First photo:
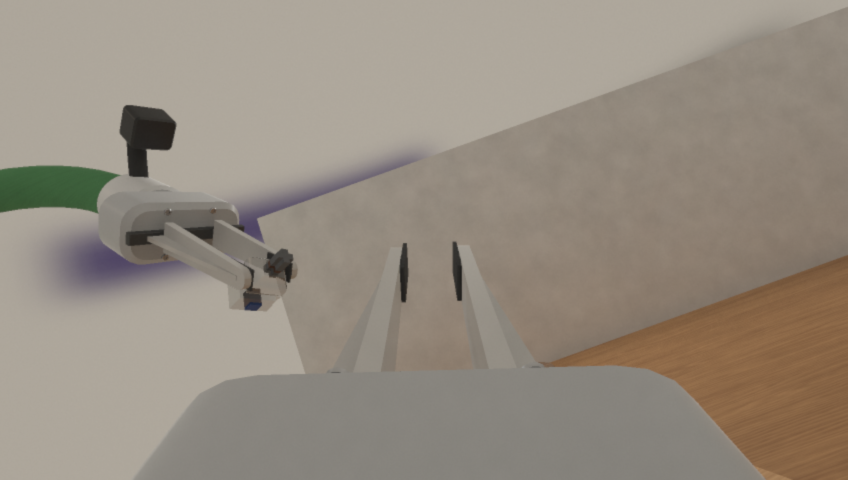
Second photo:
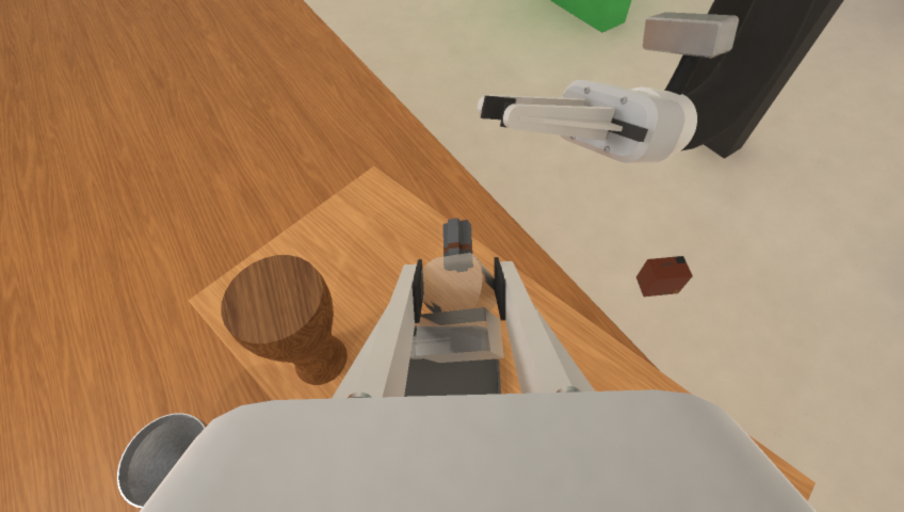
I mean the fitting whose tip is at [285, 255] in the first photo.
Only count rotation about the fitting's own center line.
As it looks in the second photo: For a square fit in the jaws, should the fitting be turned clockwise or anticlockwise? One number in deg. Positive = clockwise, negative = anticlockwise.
19
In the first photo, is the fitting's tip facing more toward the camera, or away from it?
toward
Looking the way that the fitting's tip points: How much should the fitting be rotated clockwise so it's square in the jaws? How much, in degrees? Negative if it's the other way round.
19
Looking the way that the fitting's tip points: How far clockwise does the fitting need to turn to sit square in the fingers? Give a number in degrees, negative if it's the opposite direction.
19
